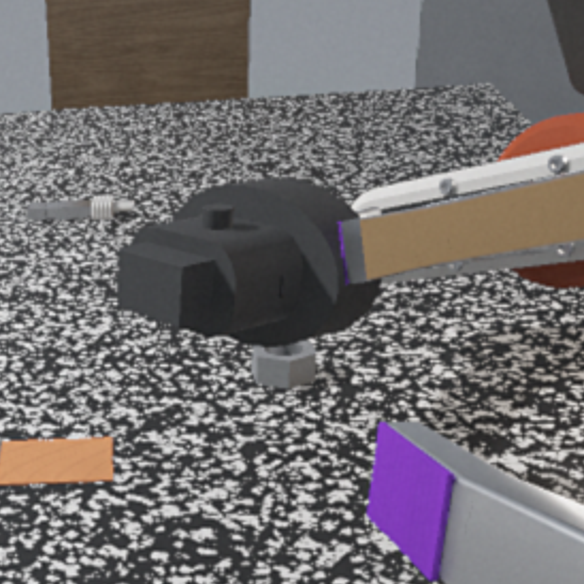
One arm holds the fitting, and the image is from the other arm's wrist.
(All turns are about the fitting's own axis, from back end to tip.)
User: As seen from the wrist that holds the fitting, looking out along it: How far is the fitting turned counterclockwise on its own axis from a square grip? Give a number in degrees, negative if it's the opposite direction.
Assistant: 18

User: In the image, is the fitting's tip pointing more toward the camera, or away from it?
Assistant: toward

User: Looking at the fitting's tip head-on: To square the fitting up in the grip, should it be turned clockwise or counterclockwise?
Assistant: counterclockwise

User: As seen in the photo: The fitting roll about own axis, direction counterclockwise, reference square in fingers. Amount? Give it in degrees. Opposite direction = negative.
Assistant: -18

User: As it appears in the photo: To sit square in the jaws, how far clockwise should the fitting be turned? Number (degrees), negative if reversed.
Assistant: -18
